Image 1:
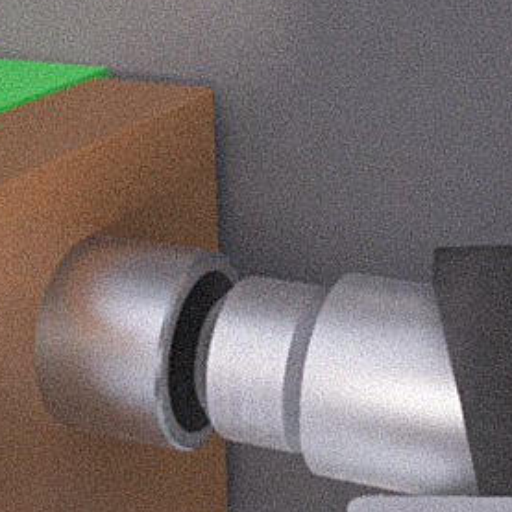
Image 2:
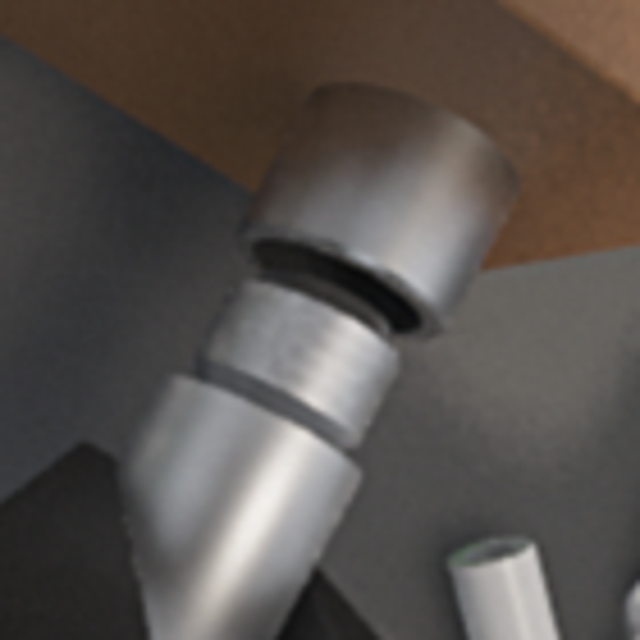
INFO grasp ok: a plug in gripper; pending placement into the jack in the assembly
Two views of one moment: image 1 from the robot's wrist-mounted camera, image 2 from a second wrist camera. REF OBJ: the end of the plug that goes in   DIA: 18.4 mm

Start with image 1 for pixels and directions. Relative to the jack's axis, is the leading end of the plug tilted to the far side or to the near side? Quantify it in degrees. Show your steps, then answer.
If it were straight, the plug would be seen about 66° from end-on
It's seen about 66° from end-on
Its back end leans 66 - 66 = 0°
=> 0 degrees
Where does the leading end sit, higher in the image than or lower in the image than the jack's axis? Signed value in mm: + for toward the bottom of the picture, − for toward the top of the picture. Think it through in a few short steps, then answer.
Leading end at [220, 354], jack at [205, 352]
Gap along the axis ≈ 1.8 mm
Pushed straight in, it lands at [205, 351]
Its miss has a component of 0.4 px toward the top of the picture
Scale that way ≈ 8.85 px/mm
Offset = 0.4 / 8.85 = 0.0 mm
=> 0.0
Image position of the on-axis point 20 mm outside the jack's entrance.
[374, 381]
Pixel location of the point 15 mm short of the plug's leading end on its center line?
[346, 376]
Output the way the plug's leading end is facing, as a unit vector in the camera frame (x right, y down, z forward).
[-0.93, -0.17, 0.33]
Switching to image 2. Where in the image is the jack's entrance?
[335, 286]
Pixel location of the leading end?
[327, 303]
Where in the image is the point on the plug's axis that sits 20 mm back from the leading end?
[231, 481]
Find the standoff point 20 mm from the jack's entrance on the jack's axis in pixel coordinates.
[240, 465]
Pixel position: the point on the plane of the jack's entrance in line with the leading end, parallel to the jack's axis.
[336, 286]
